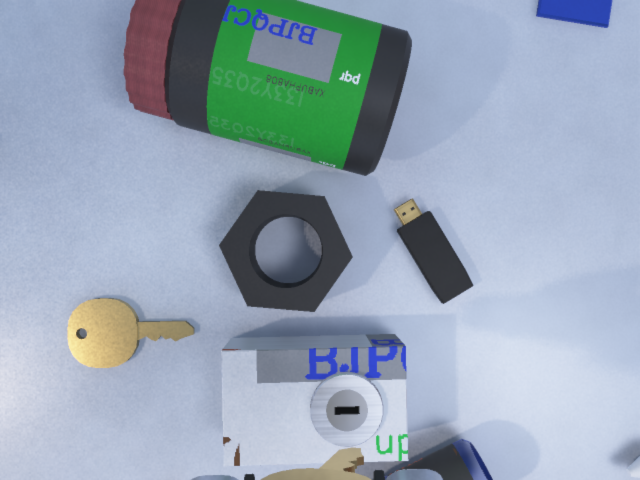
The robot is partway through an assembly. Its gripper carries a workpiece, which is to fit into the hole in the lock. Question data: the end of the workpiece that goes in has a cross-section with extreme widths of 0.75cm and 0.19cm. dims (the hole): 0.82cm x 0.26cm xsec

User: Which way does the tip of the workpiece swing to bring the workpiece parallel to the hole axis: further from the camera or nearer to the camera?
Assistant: nearer

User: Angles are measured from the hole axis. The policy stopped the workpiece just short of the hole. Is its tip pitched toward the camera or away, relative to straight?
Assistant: Its tip is pitched away from the camera.

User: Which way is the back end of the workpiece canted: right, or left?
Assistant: It's canted left.

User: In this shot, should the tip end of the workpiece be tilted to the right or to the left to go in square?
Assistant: It should be tilted to the left.

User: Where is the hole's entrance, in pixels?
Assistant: (347, 410)

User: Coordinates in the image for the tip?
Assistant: (356, 451)

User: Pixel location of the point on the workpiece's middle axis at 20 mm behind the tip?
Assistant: (332, 476)

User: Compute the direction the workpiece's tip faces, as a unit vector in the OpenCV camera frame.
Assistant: [0.33, 0.10, 0.94]

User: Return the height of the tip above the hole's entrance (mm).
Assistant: 34.9 mm

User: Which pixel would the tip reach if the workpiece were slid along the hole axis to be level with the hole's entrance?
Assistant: (347, 408)
